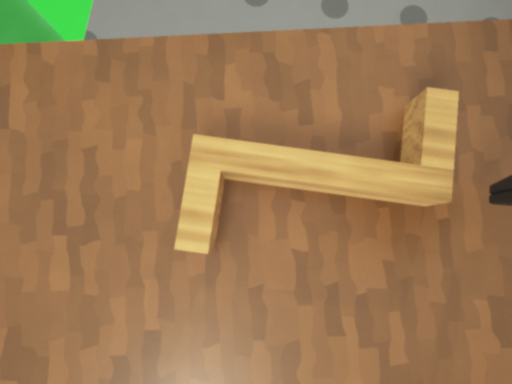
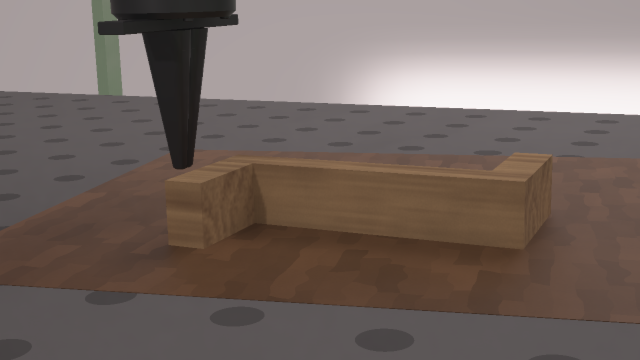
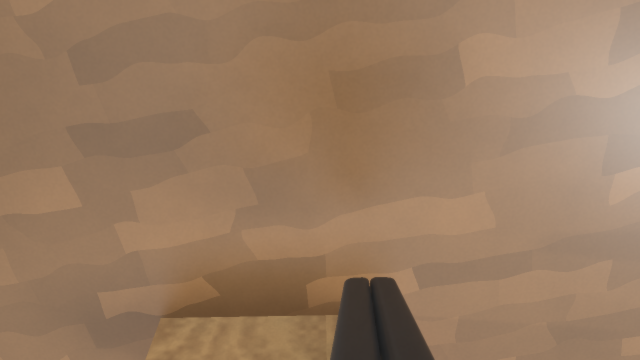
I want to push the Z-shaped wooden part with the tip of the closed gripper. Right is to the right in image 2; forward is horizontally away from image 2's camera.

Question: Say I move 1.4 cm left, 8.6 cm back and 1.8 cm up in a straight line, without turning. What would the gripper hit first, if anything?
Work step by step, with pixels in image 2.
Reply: Path of the gripper's tip: [183, 167] to [115, 166]
Height above the table: 2.3 cm to 4.1 cm
Nothing is in the way.
Answer: Nothing
